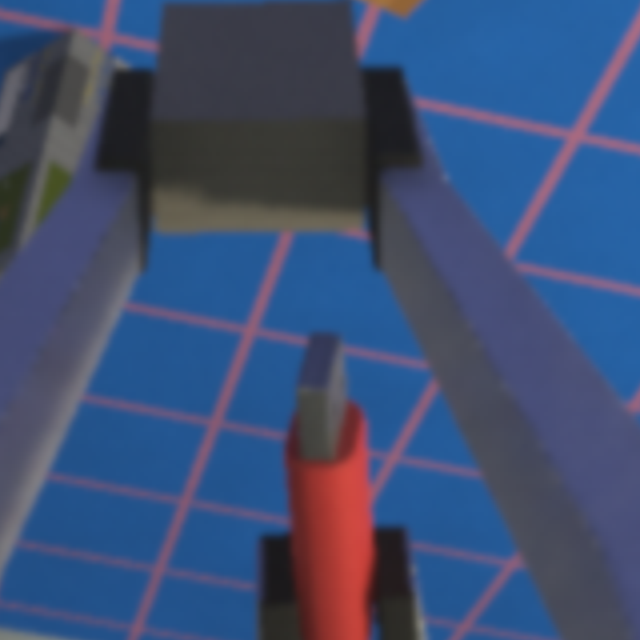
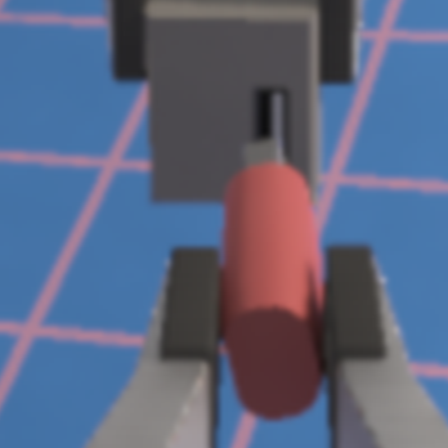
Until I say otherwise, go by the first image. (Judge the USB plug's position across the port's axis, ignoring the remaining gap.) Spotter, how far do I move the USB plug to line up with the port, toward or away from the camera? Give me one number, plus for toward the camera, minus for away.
-2.9 mm
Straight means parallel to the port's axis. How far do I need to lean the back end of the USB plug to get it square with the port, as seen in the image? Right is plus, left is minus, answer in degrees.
-4°
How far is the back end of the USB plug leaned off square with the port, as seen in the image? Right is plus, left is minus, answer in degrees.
4°
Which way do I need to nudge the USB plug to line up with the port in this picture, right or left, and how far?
Left, 2.2 mm
